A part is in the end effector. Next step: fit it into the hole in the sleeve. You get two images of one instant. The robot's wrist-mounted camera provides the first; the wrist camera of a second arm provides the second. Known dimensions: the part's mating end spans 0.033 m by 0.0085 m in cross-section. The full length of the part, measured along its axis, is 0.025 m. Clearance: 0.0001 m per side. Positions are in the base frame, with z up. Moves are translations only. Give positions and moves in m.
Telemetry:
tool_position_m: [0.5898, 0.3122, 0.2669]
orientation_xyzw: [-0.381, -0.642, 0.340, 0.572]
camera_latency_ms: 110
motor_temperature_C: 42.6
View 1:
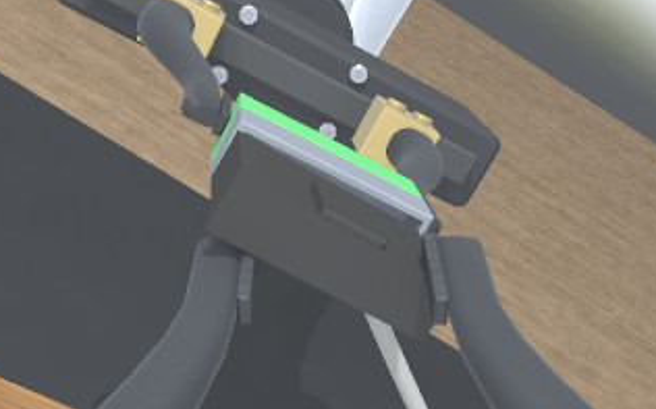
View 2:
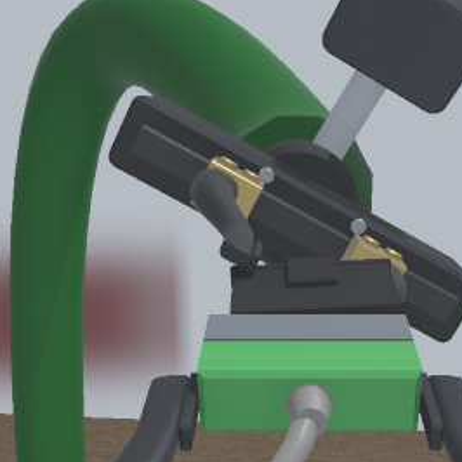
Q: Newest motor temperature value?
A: 42.6 C
